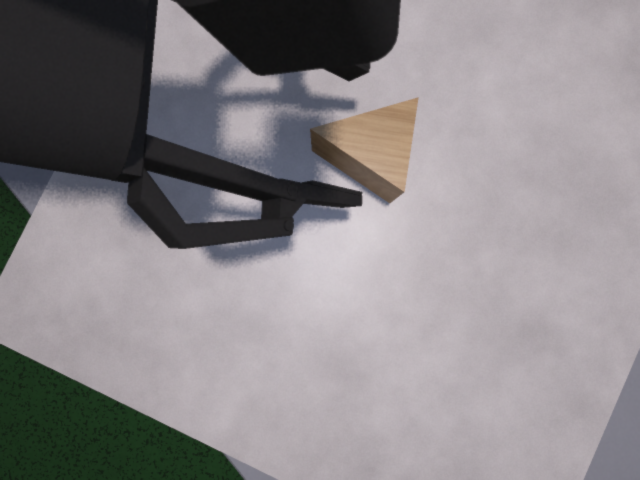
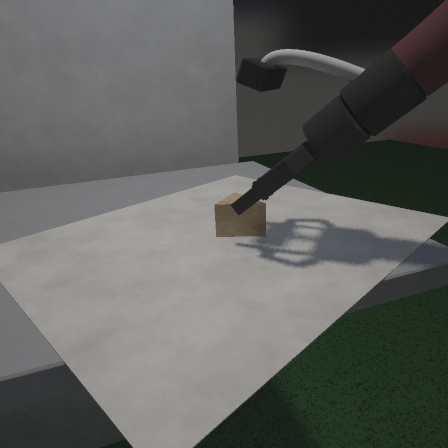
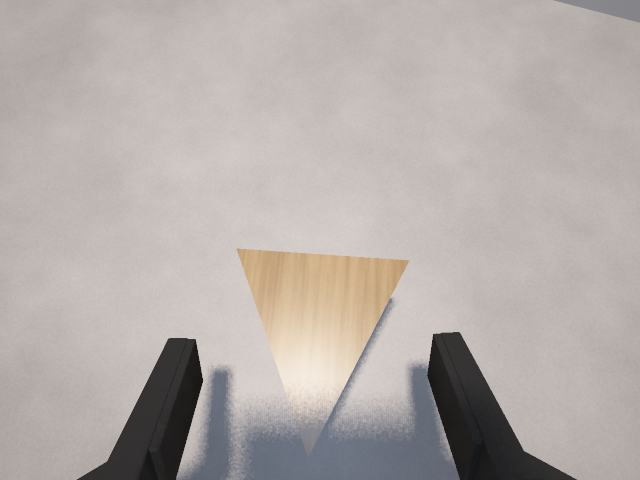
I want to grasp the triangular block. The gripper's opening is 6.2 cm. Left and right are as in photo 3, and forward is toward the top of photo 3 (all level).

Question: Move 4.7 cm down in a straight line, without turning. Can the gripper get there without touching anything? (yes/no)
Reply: no
